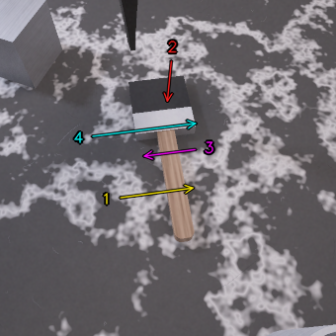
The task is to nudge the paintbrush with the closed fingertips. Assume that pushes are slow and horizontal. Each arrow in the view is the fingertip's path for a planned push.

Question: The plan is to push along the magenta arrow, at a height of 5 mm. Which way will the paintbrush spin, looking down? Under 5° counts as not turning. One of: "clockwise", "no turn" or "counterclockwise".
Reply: clockwise
